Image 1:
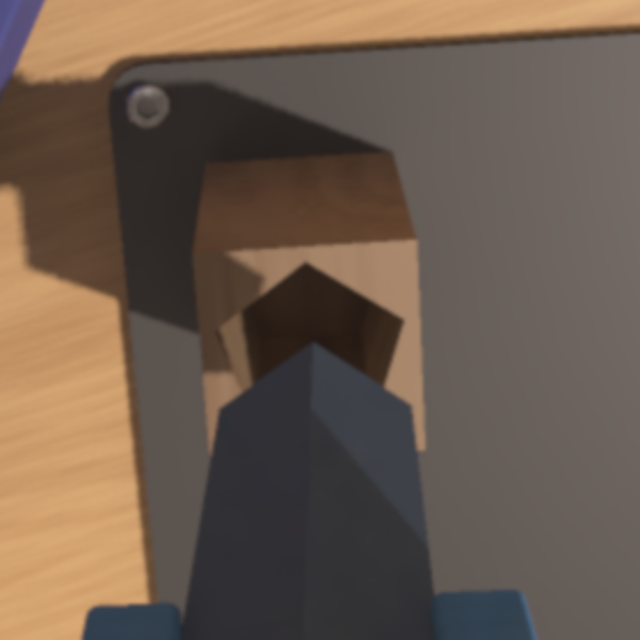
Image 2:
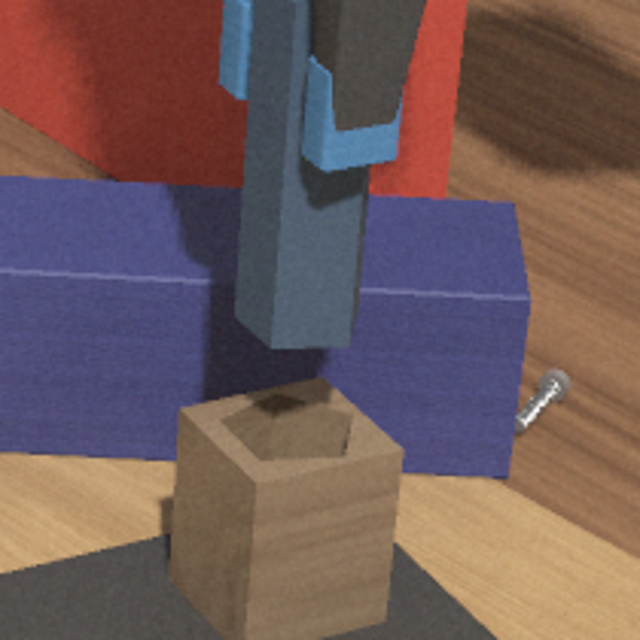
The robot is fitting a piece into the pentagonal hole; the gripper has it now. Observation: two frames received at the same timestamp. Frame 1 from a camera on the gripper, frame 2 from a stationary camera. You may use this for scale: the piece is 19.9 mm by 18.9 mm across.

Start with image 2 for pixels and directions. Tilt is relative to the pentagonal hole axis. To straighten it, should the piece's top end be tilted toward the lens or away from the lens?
Toward the lens, 3 degrees.

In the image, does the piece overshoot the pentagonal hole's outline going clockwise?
Yes.
